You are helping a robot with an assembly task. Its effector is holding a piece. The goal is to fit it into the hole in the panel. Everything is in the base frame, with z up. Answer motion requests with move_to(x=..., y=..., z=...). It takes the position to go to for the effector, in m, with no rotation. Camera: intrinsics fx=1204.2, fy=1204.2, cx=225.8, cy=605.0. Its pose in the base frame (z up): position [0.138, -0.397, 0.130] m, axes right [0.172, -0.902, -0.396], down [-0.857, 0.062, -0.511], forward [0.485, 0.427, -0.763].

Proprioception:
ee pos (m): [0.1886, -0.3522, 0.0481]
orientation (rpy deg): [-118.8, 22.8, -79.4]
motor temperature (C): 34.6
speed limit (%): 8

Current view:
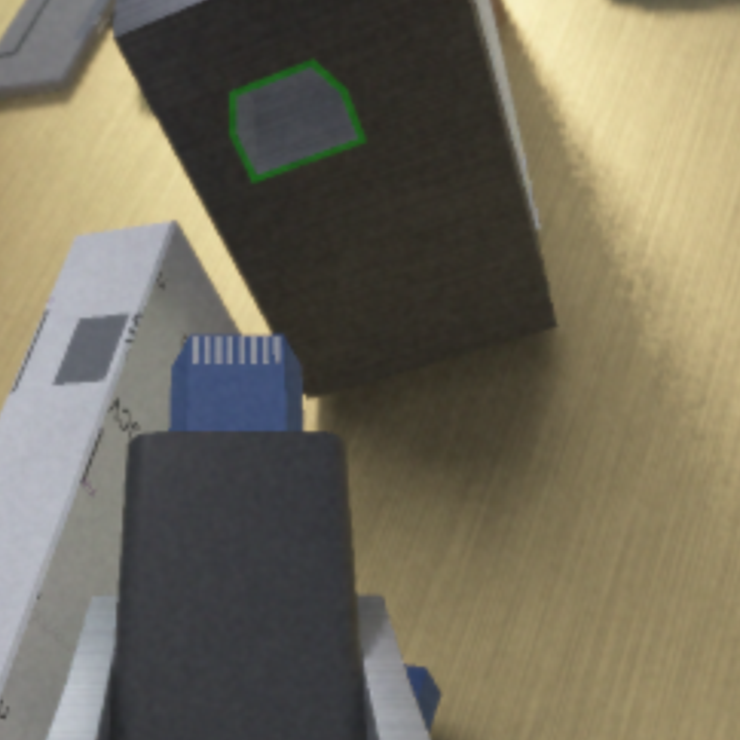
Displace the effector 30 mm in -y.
move_to(x=0.1886, y=-0.3822, z=0.0481)
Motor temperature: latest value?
34.6 C
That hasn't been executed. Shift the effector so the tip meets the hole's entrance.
move_to(x=0.2308, y=-0.3501, z=0.0449)
